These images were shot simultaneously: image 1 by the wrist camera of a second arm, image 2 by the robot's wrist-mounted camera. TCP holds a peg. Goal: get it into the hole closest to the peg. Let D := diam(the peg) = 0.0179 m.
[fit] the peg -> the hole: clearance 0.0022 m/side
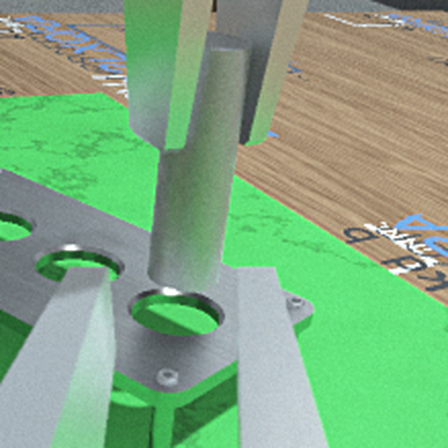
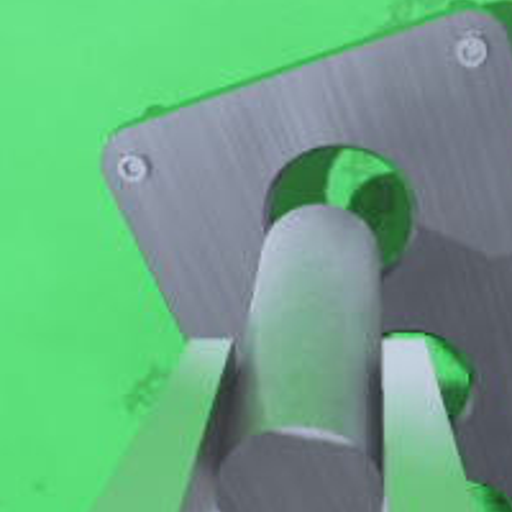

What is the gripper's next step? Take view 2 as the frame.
Move the peg 3 mm right and 3 mm closer to the camera. Then push it straight in.
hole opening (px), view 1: (176, 311)
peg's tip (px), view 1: (183, 275)
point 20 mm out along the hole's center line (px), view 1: (185, 238)
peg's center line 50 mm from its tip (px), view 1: (207, 75)
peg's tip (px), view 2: (321, 259)
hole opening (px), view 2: (340, 220)
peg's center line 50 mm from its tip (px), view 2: (303, 453)
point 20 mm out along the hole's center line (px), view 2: (337, 277)
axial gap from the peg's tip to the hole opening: 8 mm
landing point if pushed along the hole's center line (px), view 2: (323, 237)
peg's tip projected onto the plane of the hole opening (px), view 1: (179, 304)

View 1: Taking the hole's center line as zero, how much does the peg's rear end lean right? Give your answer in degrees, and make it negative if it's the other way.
0
